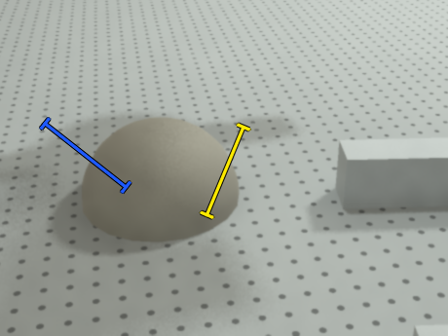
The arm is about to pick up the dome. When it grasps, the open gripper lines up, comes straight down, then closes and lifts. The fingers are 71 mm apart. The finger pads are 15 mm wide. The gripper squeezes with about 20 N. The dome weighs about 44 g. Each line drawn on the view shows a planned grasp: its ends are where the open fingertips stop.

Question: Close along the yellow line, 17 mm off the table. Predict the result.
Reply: It slips out as the fingers close.
